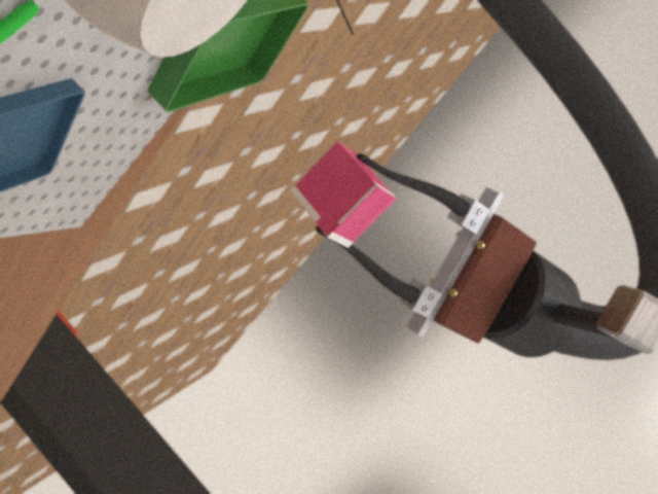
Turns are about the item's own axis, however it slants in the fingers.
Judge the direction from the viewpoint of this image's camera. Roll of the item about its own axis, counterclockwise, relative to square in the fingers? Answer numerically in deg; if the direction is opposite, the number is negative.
-18
